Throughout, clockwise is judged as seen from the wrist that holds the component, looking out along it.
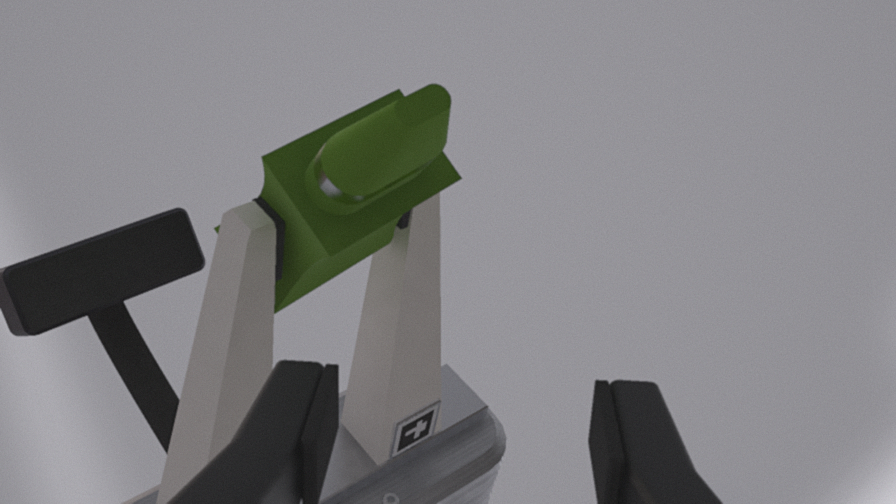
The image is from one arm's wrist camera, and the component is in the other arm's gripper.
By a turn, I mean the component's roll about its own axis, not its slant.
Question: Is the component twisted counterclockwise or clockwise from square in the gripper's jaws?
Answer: Clockwise
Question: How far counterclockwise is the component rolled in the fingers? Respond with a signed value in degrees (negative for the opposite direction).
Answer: -8
